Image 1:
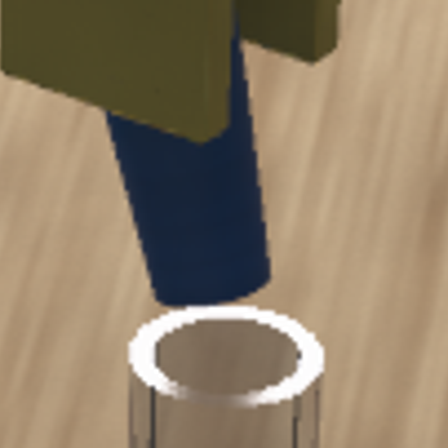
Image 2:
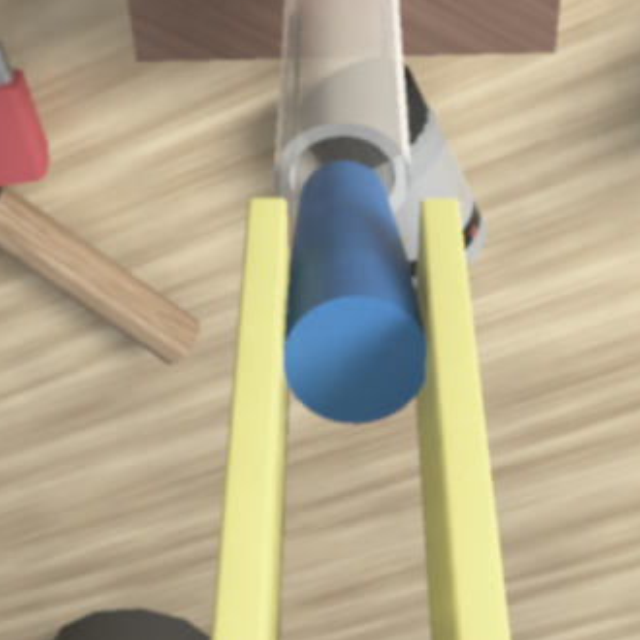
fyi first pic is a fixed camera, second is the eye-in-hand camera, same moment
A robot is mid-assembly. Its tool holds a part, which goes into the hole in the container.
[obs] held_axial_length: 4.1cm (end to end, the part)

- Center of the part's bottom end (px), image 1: (212,285)
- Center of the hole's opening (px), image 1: (226,355)
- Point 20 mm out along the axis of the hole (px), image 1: (233,173)
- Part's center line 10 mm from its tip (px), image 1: (193,187)
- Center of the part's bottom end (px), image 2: (343,201)
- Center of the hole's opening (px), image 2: (342,178)
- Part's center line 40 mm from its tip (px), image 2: (355,357)
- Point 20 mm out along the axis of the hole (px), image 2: (343,279)
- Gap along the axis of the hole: 7 mm
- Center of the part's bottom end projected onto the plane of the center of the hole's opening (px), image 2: (342,167)
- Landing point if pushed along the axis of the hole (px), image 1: (210,349)
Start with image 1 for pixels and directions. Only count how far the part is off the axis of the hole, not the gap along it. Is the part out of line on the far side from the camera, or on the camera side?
On the far side from the camera, 1 mm.
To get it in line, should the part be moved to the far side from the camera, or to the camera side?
To the camera side, 1 mm.
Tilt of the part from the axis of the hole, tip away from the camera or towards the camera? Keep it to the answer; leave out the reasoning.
Towards
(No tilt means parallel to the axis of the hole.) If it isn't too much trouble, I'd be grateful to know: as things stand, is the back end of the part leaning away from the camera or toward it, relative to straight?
Away
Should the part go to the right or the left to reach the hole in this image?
The right
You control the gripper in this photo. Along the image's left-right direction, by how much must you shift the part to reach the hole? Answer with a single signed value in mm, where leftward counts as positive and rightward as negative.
-2 mm
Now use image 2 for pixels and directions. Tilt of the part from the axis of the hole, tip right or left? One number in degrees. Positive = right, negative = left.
-2
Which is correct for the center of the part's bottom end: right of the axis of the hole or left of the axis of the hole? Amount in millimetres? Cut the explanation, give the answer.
0 mm
